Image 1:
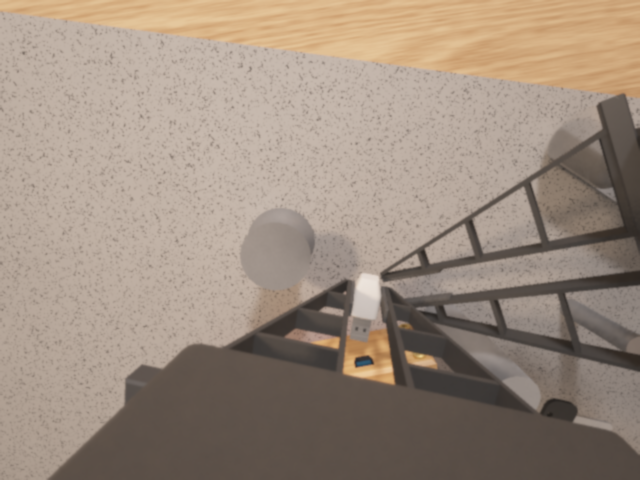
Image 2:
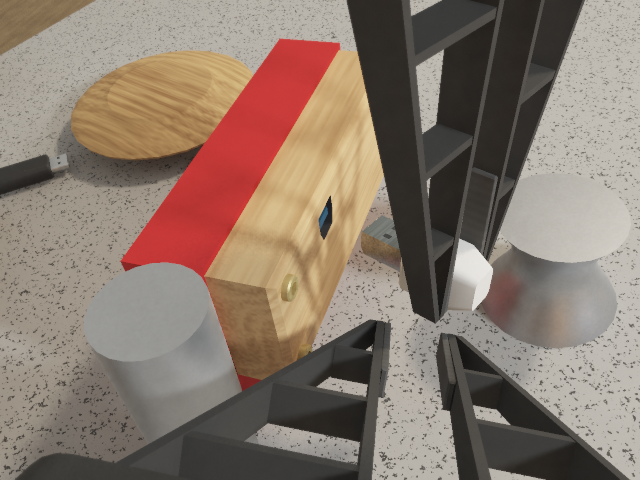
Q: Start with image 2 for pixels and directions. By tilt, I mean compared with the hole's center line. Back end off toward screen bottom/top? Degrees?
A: Toward screen bottom, 15°

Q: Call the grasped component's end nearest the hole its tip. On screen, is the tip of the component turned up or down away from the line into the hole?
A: up

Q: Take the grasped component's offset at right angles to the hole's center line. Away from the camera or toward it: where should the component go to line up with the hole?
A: Toward it

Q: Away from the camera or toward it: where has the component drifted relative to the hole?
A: Away from it

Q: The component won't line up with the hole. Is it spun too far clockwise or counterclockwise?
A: It's spun 9° too far clockwise.

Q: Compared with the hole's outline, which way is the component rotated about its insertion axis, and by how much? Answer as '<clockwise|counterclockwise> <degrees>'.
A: clockwise 9

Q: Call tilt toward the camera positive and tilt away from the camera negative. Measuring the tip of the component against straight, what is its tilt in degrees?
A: -13°

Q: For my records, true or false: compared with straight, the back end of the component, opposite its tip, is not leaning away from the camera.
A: True

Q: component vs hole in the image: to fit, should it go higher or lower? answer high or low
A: high
